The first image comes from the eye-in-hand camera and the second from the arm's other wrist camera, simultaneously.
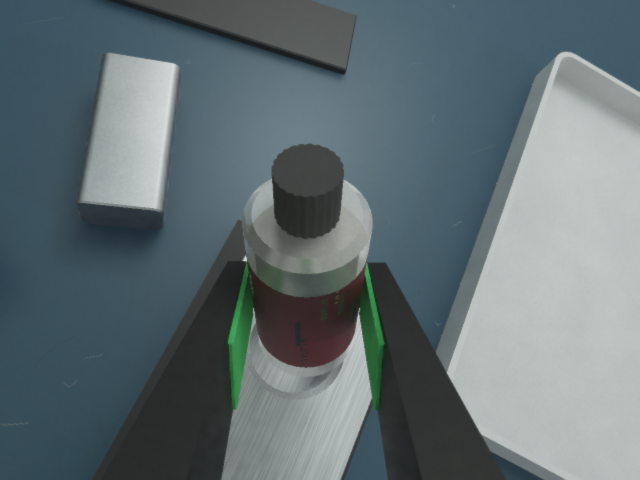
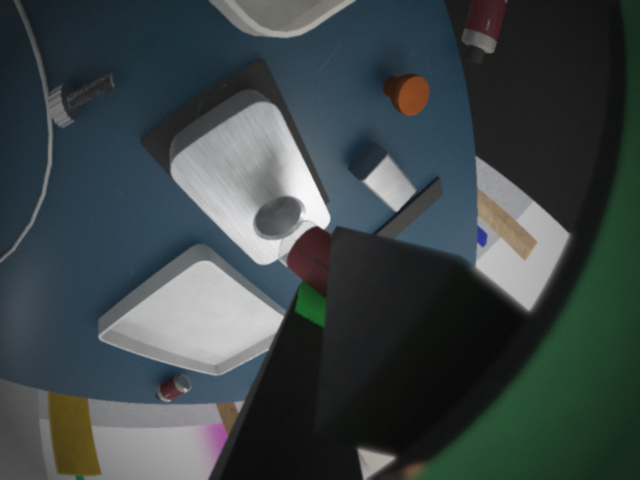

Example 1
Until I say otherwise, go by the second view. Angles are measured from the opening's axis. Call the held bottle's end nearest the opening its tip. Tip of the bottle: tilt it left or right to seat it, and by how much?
Right by 19°
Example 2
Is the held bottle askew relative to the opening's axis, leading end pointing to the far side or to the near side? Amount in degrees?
near side, 9°
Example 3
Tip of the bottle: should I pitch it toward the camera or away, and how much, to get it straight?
Away, 9°
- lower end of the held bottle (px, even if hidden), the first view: (306, 334)
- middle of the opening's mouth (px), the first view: (295, 345)
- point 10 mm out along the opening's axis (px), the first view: (303, 340)
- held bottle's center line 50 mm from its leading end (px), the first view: (307, 219)
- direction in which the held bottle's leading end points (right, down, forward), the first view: [-0.01, 0.60, 0.80]
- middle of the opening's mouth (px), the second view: (280, 219)
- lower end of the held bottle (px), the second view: (294, 239)
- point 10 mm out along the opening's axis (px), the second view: (286, 231)
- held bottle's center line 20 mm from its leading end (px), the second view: (324, 262)
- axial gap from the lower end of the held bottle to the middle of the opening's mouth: 18 mm
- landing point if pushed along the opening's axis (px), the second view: (281, 218)
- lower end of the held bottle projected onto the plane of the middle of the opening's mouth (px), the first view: (291, 343)
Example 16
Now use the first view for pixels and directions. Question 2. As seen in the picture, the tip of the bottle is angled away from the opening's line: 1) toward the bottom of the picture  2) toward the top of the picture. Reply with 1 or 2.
1
